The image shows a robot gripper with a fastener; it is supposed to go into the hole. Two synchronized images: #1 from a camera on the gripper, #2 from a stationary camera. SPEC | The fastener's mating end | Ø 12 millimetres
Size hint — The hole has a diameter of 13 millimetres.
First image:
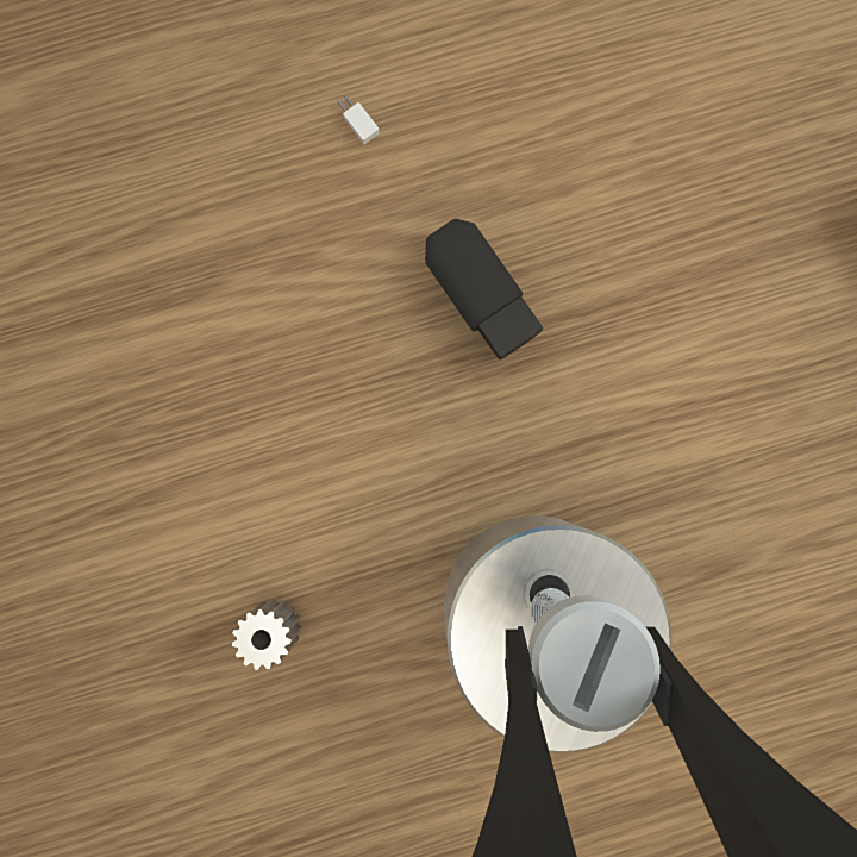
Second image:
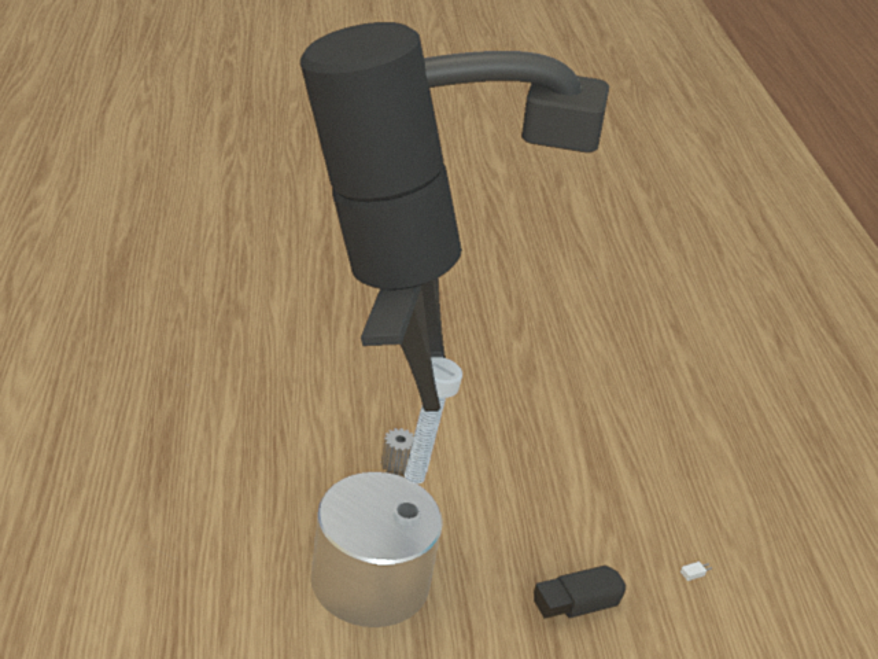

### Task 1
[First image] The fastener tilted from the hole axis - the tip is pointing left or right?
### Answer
right
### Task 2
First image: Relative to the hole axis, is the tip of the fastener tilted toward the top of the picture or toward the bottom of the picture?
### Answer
down
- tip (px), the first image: (551, 608)
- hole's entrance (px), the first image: (549, 595)
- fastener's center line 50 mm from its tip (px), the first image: (575, 639)
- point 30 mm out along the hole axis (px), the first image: (567, 614)
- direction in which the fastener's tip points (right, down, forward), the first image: [0.06, 0.11, 0.99]
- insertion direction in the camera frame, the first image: [0.00, 0.06, 1.00]
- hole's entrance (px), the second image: (407, 510)
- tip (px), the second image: (414, 477)
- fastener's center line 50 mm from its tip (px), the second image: (431, 408)
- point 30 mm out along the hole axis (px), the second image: (414, 472)
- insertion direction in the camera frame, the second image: [-0.14, 0.79, 0.59]
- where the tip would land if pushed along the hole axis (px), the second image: (409, 506)
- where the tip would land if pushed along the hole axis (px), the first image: (538, 594)
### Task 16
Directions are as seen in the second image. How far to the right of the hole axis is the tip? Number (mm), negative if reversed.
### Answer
+0.6
